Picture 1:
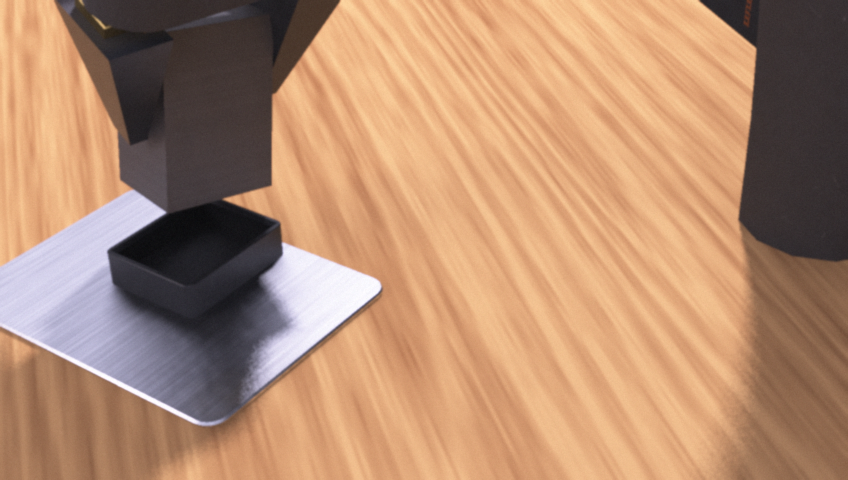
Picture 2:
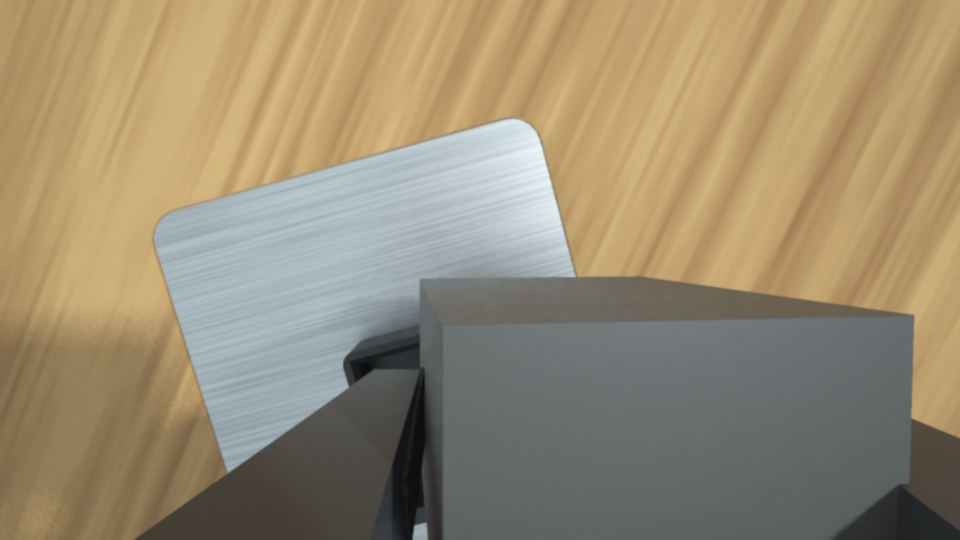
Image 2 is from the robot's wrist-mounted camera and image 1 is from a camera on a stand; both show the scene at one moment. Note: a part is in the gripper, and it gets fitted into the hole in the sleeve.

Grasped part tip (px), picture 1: (196, 183)
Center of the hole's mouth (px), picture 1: (195, 236)
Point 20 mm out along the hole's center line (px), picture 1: (190, 198)
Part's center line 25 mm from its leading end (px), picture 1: (195, 132)
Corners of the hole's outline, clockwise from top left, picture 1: (116, 250), (201, 196), (271, 223), (188, 281)
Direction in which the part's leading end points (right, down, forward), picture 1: [-0.06, 0.89, 0.44]
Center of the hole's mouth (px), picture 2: (477, 415)
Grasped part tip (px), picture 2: (531, 364)
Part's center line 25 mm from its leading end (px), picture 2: (557, 388)
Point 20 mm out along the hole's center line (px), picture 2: (477, 442)
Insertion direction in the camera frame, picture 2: [0.00, -0.09, 1.00]
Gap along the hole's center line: 15.0 mm
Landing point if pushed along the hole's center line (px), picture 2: (527, 351)
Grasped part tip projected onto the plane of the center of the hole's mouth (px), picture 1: (199, 210)
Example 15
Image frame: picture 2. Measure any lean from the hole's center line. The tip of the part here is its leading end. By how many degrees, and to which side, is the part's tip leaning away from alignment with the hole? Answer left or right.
8 degrees, left
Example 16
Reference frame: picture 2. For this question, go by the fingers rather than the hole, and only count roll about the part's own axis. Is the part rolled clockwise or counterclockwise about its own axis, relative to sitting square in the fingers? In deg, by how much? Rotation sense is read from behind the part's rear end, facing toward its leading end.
0°
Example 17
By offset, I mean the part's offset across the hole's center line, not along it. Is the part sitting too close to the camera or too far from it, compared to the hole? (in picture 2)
Too close
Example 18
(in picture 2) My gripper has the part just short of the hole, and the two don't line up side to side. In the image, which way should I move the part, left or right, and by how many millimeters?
Left, 15.7 mm
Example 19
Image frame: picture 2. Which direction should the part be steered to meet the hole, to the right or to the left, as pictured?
It should be steered to the left.
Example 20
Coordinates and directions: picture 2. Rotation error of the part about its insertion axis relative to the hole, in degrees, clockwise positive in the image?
+15
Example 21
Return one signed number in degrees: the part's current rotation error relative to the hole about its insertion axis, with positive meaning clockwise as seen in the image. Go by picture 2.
15
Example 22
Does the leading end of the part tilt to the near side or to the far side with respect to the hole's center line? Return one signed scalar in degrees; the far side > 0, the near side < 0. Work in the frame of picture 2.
+1
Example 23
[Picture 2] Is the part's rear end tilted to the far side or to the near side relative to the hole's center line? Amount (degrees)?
1° to the near side
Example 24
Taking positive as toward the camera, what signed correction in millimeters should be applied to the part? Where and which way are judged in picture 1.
+22.1 mm
